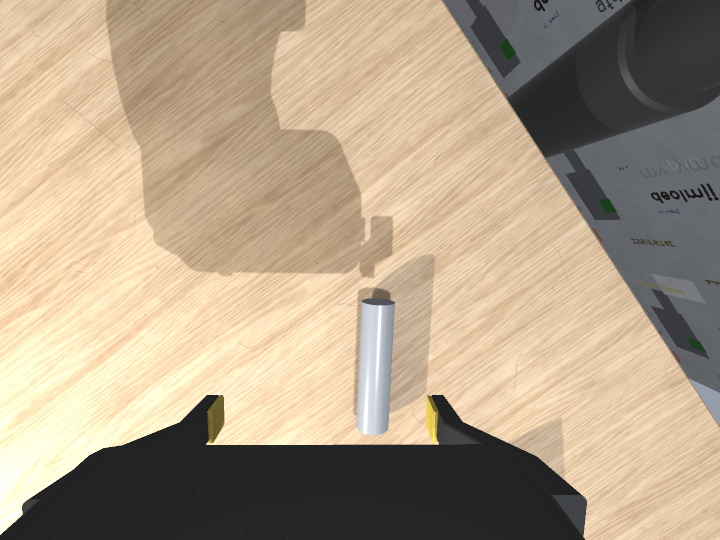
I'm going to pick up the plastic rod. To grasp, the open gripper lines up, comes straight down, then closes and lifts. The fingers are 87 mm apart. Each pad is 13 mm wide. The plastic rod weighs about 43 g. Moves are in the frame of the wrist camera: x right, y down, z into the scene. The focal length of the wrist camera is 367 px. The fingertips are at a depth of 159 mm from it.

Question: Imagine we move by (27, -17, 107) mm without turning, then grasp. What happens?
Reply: It slips out of the fingers as they lift.

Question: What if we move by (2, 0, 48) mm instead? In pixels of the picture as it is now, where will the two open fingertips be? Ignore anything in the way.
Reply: (259, 376) and (414, 377)

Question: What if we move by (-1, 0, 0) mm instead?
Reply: (221, 409) and (423, 409)
